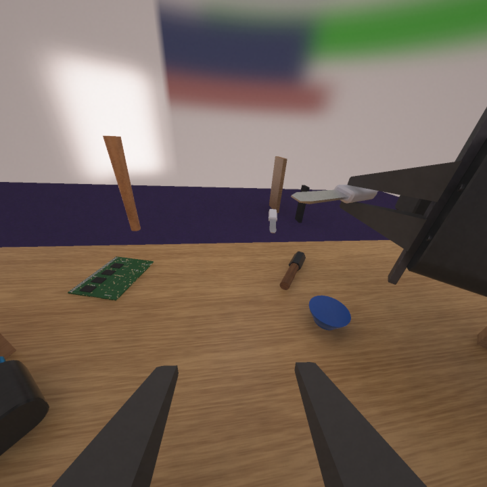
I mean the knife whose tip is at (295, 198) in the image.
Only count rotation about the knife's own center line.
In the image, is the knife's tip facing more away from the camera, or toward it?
Toward

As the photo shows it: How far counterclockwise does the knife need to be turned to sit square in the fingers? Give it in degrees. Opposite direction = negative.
14
